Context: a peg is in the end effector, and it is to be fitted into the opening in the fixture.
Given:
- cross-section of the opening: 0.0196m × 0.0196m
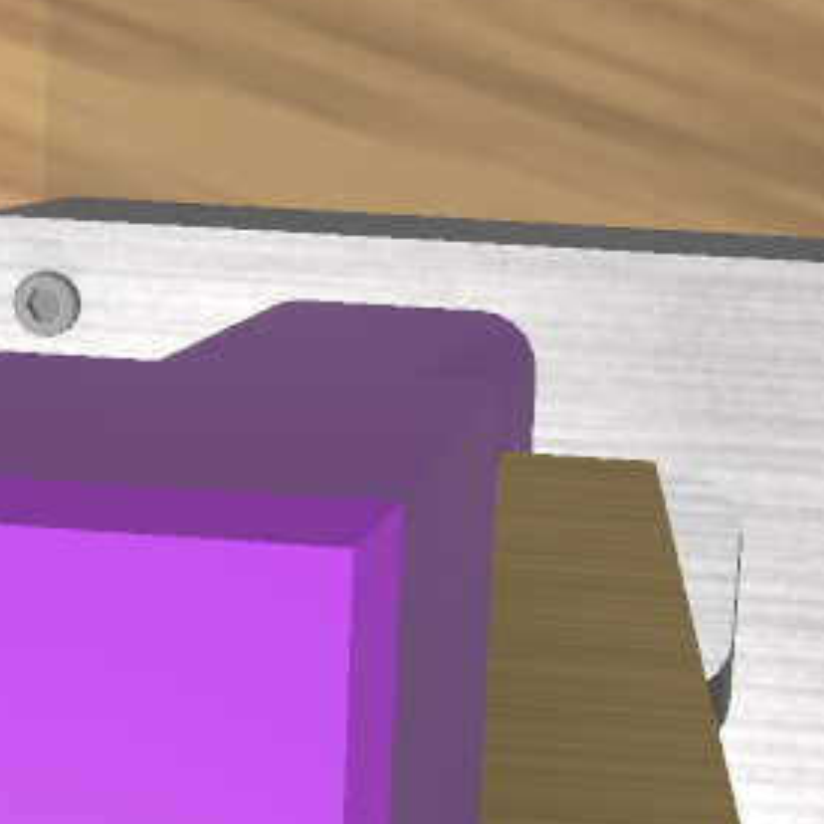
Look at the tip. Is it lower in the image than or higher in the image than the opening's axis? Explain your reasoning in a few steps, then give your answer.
Tip at (384, 452), opening at (587, 611)
Gap along the axis ≈ 13.9 mm
Pushed straight in, it lands at (415, 421)
Its miss has a component of 187.2 px up in the image
Scale that way ≈ 14.99 px/mm
Offset = 187.2 / 14.99 = 12.5 mm
Final answer: higher

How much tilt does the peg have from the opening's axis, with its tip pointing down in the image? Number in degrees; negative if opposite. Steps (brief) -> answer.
Tip at (384, 452)
50 mm back along its center line: (200, 642)
If it were straight, that would be at (199, 641)
The difference has a component of 0.8 px down in the image
At about 24.64 px/mm, that's 0.8 / 24.64 = 0.0 mm
Its rear end leans asin(0.0 / 50) = 0° that way
Final answer: 0

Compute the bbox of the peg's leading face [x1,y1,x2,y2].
[235, 296, 539, 606]

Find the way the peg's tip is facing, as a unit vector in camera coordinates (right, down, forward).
[0.10, -0.20, 0.97]

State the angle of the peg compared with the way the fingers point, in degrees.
53

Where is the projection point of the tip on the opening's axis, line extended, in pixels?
(572, 660)
